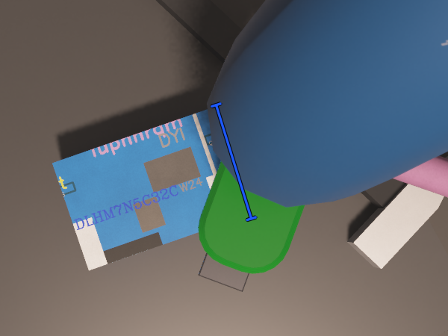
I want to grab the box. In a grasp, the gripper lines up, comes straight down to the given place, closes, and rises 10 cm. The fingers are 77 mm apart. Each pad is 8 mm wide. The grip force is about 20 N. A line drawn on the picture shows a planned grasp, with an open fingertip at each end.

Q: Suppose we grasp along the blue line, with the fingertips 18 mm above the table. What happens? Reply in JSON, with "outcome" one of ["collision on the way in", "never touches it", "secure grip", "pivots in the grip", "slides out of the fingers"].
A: {"outcome": "secure grip"}
